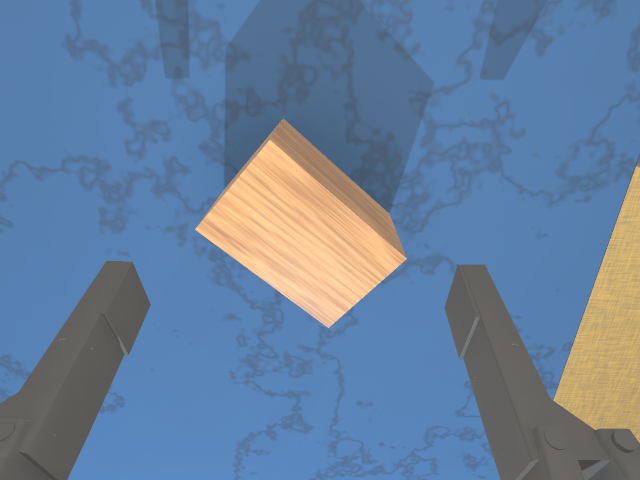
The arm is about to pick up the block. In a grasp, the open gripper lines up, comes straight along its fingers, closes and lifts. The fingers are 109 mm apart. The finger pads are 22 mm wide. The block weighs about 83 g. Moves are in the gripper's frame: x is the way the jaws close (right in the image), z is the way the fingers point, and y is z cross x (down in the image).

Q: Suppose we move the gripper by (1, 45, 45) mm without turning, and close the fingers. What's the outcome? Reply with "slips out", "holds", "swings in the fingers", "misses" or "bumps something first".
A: slips out

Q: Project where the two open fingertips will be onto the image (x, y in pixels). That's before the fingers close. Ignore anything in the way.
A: (201, 280) and (413, 282)

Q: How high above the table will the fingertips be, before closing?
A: 5 mm

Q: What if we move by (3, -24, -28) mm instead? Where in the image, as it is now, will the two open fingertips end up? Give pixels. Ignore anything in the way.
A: (90, 298) and (506, 302)

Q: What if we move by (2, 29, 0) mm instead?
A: (167, 333) and (439, 336)

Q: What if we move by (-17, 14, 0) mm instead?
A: (108, 309) and (396, 312)
